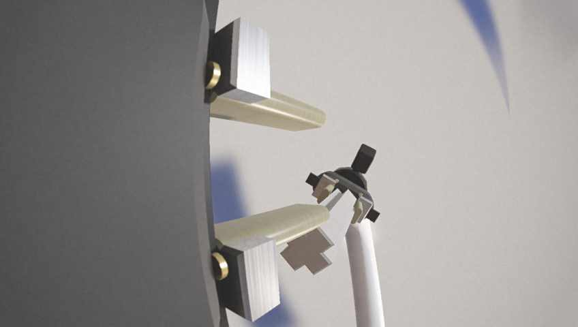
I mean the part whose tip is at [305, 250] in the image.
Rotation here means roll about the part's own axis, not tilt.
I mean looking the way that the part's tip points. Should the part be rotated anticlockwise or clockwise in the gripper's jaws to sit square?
clockwise

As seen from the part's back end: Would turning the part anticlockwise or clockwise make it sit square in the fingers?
clockwise
